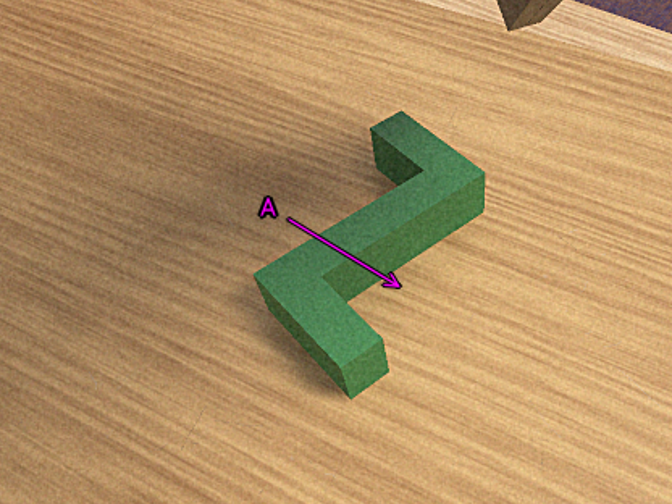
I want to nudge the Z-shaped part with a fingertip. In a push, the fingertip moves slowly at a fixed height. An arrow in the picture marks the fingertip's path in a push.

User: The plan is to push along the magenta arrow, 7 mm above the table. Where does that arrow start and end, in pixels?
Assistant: From (288, 219) to (398, 285)

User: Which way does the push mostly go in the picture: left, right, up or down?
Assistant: right

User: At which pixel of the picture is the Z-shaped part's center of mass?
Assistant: (378, 240)

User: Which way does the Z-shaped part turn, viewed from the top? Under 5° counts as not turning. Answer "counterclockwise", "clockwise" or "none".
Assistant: counterclockwise
